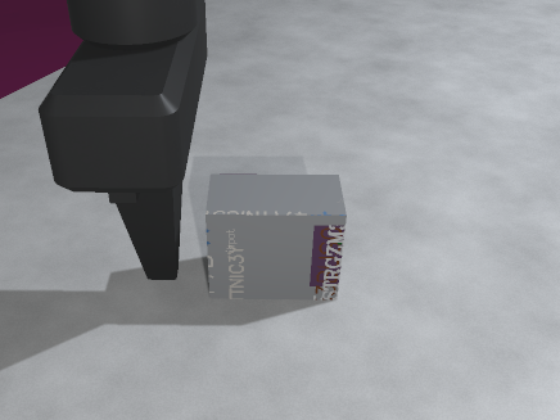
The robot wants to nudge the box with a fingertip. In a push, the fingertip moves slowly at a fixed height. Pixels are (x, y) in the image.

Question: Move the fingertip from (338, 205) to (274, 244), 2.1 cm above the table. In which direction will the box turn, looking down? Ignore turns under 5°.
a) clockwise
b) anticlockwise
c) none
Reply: a
